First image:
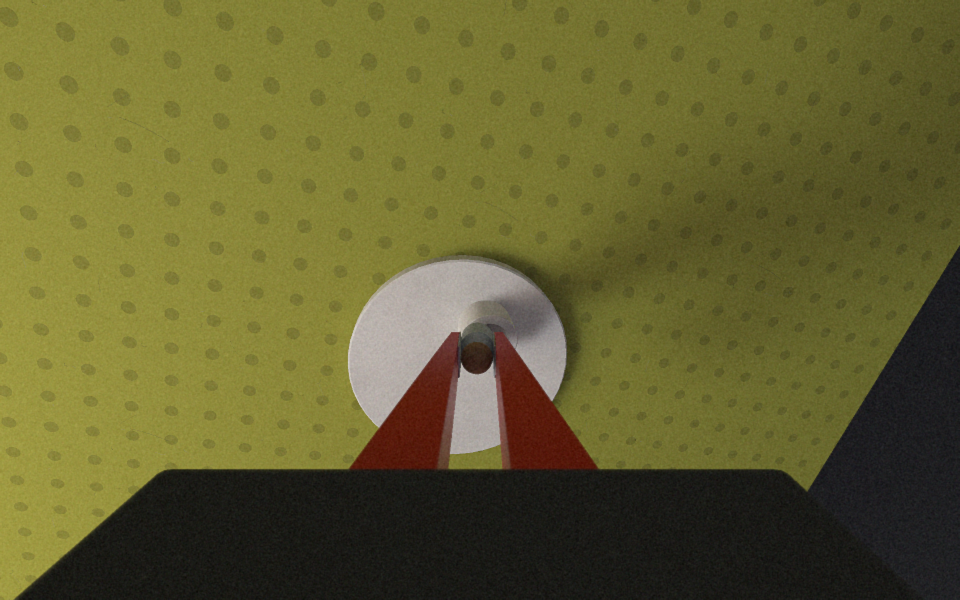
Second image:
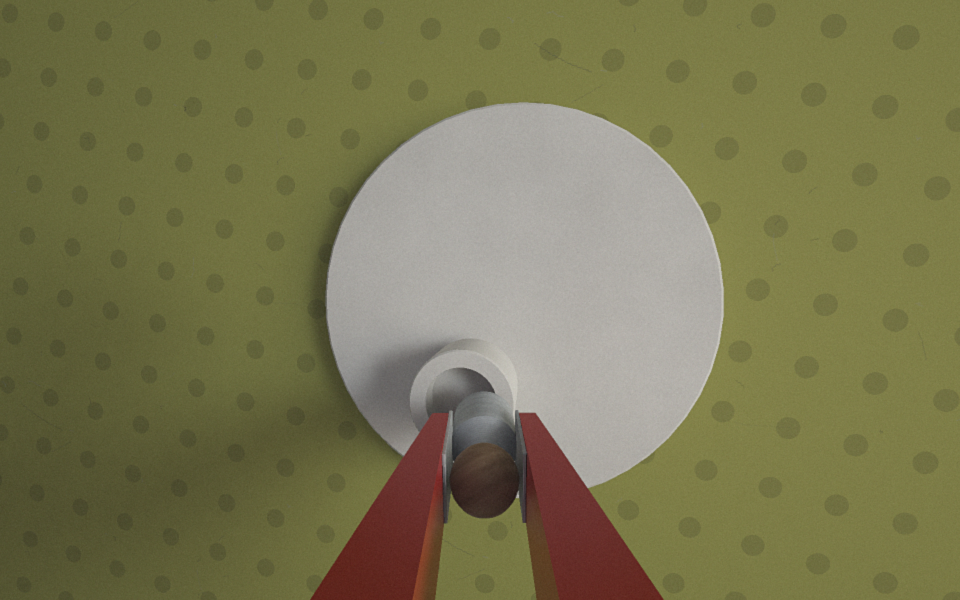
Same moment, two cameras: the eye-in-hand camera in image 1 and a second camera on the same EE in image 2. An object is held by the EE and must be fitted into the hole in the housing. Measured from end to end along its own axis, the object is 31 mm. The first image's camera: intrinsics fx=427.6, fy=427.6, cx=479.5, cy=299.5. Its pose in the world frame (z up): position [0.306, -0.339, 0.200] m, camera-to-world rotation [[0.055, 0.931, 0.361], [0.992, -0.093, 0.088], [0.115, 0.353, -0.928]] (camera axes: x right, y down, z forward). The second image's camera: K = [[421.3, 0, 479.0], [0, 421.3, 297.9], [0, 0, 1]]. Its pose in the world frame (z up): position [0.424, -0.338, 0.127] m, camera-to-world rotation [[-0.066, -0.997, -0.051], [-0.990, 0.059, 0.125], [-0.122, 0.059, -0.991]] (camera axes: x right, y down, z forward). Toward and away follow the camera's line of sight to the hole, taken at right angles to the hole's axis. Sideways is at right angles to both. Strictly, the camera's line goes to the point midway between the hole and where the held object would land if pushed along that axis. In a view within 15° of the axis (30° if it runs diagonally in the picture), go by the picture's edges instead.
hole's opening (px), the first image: (489, 341)
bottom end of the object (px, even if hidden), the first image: (477, 337)
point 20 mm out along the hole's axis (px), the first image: (496, 363)
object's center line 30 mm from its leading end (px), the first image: (476, 363)
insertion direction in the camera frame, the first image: [-0.12, -0.35, 0.93]
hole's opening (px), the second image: (460, 403)
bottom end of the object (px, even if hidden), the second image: (483, 418)
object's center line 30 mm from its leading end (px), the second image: (484, 499)
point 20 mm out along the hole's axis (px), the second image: (443, 434)
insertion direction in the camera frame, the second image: [0.12, -0.06, 0.99]
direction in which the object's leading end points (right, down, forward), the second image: [0.01, -0.17, 0.99]
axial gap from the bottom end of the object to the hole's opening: 1 mm
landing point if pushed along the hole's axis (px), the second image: (484, 416)
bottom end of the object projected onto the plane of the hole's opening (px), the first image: (476, 336)
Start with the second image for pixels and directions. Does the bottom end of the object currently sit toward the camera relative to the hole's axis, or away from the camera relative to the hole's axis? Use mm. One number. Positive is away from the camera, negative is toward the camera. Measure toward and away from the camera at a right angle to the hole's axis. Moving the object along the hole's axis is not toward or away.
1
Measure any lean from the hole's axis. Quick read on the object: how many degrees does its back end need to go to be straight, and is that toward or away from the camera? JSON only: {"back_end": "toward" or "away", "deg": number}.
{"back_end": "toward", "deg": 3}
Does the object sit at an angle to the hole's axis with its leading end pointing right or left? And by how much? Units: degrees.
left, 9°
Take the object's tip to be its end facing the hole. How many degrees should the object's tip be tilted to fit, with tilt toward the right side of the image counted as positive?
9°
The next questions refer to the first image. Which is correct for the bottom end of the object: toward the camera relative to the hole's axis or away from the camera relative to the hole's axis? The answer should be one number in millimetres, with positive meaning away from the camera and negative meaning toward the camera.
-4
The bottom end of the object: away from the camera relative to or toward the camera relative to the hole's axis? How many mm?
toward, 4 mm
